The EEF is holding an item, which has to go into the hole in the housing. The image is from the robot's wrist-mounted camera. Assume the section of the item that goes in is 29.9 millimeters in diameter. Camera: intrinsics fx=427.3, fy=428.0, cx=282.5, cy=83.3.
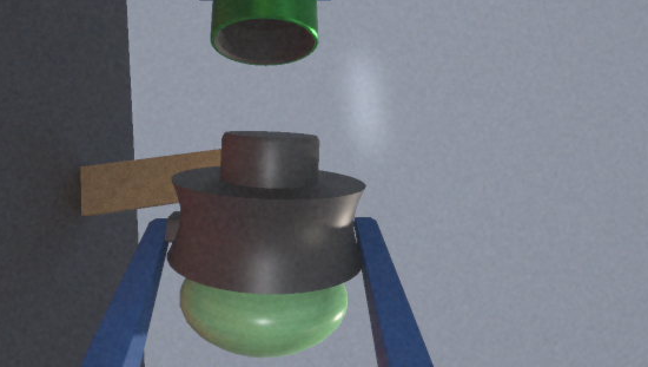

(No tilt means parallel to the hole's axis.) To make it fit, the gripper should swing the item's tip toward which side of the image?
Left

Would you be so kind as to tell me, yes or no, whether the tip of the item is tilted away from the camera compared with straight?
No

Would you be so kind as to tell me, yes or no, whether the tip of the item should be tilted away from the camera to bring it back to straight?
Yes

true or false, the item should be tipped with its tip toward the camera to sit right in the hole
false

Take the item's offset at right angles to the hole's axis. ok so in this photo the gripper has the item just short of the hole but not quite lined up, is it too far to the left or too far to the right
too far to the right
